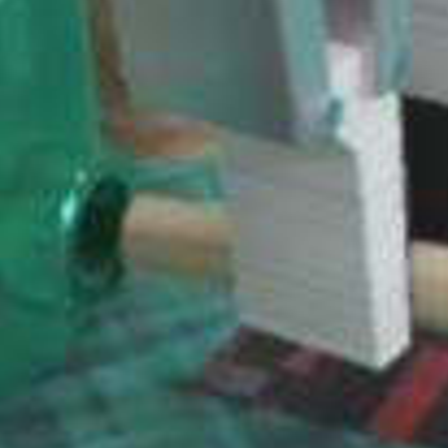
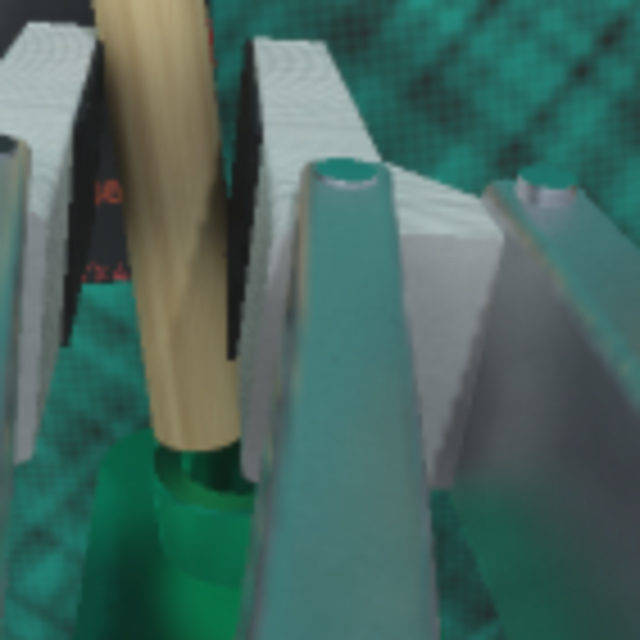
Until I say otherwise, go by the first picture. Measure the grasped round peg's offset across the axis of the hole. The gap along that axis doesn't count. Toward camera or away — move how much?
6.2 mm toward the camera.
